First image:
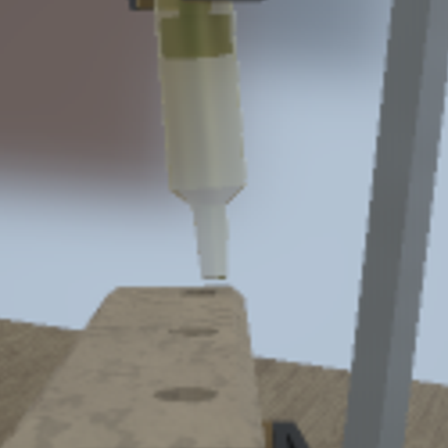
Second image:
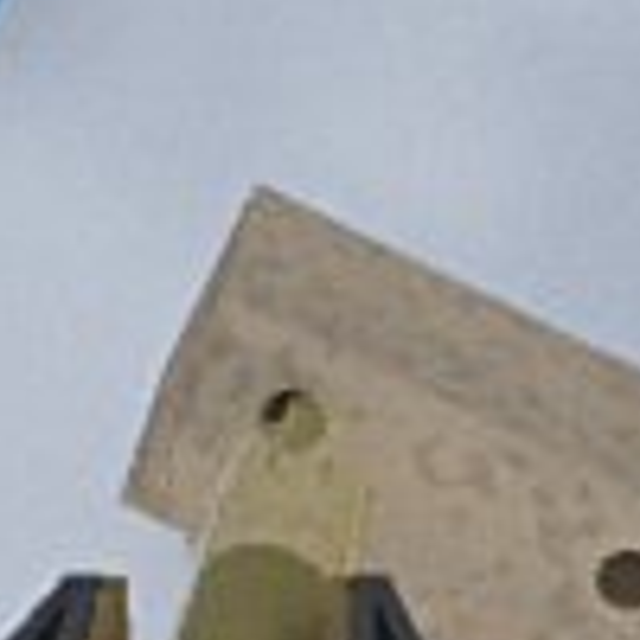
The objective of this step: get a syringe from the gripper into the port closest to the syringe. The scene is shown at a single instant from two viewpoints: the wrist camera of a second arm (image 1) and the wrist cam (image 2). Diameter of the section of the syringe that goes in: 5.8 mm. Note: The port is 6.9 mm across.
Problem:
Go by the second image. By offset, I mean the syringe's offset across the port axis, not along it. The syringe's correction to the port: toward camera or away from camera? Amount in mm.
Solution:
Away from camera, 2.2 mm.

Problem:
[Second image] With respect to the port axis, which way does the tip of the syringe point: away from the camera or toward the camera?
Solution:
toward

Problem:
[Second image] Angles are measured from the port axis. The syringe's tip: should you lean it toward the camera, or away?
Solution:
away
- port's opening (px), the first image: (199, 293)
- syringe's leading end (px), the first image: (214, 278)
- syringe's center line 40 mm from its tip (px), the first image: (196, 40)
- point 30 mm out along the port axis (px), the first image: (196, 116)
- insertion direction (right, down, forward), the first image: [0.01, 0.99, 0.12]
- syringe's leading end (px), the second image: (312, 413)
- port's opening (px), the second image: (291, 421)
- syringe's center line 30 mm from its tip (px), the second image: (274, 562)
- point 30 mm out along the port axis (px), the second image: (269, 555)
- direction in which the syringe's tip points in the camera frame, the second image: [0.08, -0.35, 0.93]
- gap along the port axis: 2.6 mm
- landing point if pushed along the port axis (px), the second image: (313, 403)
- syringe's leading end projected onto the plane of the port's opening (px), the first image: (215, 293)
